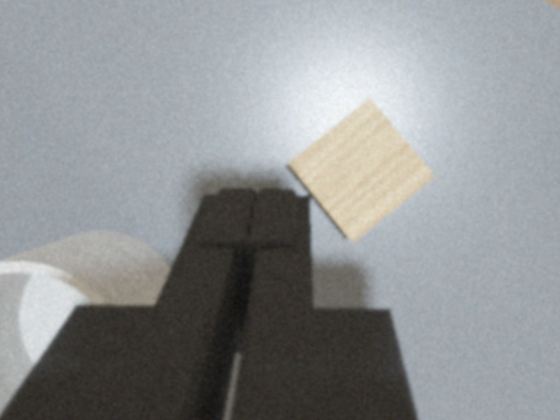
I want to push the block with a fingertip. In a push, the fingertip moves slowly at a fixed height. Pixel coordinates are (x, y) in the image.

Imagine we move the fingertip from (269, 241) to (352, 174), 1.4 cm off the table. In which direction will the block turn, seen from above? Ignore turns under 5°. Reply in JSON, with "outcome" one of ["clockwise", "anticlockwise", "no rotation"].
{"outcome": "no rotation"}
